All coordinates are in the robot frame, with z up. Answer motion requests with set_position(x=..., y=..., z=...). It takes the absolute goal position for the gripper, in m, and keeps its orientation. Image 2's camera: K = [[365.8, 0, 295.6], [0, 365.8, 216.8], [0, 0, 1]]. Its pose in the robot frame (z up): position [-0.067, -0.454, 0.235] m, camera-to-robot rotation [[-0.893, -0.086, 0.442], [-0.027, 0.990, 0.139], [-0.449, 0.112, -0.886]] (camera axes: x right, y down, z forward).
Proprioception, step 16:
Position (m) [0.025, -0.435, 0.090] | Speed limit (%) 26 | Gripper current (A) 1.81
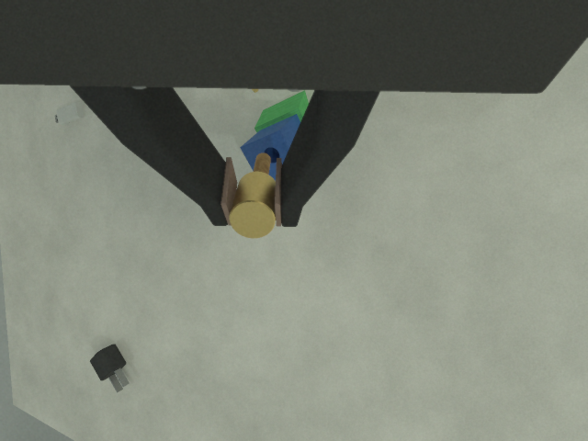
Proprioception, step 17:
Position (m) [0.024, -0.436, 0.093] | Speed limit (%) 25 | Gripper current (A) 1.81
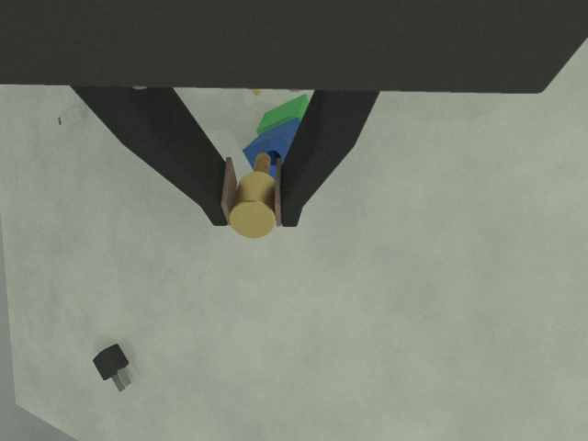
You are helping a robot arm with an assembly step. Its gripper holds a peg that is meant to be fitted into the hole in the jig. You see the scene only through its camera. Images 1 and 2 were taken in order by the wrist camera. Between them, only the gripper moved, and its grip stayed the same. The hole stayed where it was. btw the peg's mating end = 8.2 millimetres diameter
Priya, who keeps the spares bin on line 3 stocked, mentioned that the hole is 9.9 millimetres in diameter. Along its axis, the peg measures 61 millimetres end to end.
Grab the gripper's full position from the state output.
[0.024, -0.436, 0.093]

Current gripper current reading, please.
1.81 A

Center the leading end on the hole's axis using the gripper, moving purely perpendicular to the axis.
set_position(x=0.025, y=-0.431, z=0.091)

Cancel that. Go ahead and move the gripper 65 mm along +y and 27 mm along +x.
set_position(x=0.051, y=-0.371, z=0.093)
